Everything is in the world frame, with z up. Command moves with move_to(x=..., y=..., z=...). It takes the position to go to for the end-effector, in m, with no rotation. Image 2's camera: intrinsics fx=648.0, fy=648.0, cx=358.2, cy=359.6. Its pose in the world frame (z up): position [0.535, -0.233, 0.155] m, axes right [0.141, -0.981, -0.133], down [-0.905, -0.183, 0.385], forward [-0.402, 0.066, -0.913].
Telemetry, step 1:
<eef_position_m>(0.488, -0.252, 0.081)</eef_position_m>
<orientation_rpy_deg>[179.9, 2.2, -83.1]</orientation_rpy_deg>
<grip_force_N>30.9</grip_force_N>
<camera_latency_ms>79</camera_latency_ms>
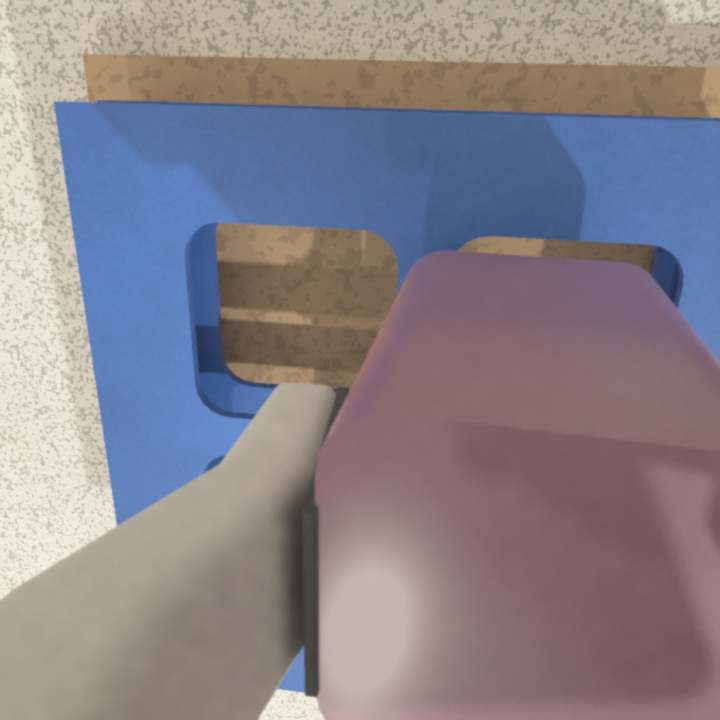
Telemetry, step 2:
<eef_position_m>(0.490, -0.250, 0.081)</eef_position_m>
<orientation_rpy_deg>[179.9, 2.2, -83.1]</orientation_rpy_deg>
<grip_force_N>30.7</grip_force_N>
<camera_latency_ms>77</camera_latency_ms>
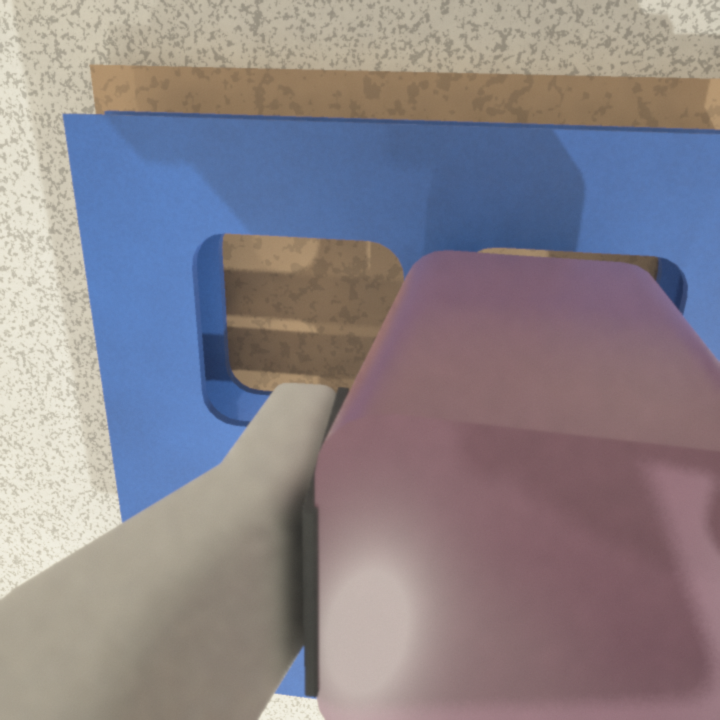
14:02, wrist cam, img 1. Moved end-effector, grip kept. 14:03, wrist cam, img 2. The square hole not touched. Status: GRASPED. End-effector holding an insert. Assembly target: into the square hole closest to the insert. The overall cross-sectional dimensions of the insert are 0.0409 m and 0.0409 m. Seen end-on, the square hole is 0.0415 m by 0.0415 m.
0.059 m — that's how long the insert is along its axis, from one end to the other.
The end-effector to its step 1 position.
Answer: move_to(x=0.488, y=-0.252, z=0.081)

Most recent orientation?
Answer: [179.9, 2.2, -83.1]

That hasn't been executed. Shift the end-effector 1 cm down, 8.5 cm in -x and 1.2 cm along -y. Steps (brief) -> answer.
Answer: Now at (0.490, -0.250, 0.081)
Move by (-0.085, -0.012, -0.010)
x: 0.490 - 0.085 = 0.405
y: -0.250 - 0.012 = -0.262
z: 0.081 - 0.010 = 0.071
=> move_to(x=0.405, y=-0.262, z=0.071)
